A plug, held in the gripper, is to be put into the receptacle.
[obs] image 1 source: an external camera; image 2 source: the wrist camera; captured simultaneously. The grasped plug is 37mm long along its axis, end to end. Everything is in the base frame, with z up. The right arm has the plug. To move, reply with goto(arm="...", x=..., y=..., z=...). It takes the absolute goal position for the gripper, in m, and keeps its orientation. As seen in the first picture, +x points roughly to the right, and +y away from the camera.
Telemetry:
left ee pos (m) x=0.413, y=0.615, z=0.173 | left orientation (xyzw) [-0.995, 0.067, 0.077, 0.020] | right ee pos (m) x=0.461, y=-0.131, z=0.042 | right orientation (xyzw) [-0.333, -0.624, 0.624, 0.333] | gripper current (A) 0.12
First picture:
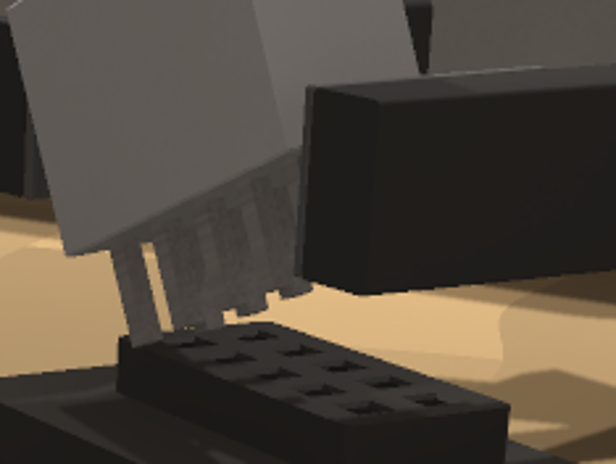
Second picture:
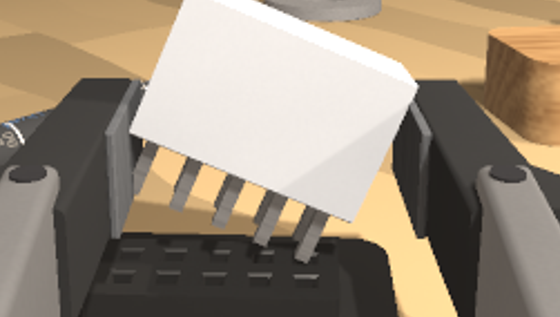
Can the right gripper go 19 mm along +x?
goto(arm="right", x=0.480, y=-0.131, z=0.042)
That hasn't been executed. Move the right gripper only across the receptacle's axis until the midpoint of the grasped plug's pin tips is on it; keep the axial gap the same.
goto(arm="right", x=0.466, y=-0.128, z=0.042)
